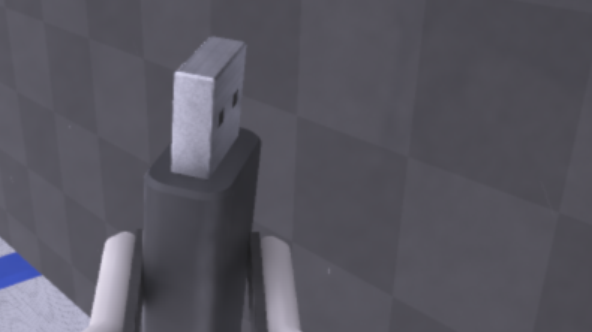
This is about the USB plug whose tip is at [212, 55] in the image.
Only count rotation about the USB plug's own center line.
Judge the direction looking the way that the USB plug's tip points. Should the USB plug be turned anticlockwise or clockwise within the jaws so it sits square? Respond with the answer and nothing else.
clockwise
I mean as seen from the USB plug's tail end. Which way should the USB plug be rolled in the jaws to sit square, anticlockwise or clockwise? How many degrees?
18° clockwise
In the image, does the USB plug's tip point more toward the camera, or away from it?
toward
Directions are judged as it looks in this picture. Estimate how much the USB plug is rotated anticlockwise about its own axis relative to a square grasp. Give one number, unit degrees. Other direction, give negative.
-18
